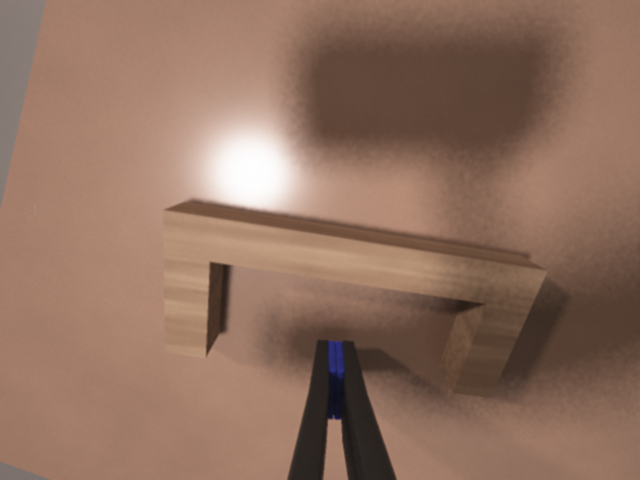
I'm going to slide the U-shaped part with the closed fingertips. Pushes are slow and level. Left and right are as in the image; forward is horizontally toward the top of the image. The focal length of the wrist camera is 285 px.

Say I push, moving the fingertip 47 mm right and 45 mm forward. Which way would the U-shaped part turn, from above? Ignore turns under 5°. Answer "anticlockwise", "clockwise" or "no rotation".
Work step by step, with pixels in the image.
The push goes from (334, 364) to (478, 253).
In the image, it goes mostly right.
The center of mass is at (347, 281).
The push's line passes below the center of mass.
Pushing right, below the center of mass, turns it counterclockwise.
Answer: anticlockwise
